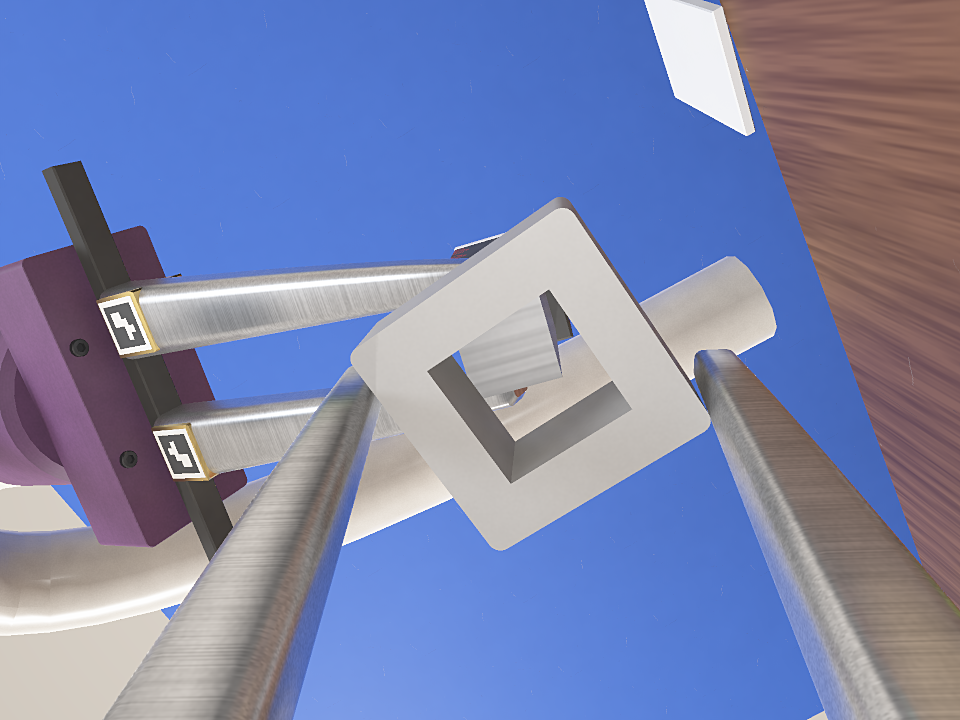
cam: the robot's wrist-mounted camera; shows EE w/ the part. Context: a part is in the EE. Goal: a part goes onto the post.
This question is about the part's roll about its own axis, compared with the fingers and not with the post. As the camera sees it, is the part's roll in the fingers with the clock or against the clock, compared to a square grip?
against the clock

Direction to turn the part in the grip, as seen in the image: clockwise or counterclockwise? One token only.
clockwise

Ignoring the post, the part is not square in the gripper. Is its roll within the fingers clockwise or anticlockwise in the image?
Anticlockwise

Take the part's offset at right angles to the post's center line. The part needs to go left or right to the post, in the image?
Left

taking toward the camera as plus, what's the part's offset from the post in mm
-1.6 mm

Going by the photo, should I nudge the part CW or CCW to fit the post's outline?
Nudge it 19° CW.

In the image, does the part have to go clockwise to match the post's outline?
Yes.
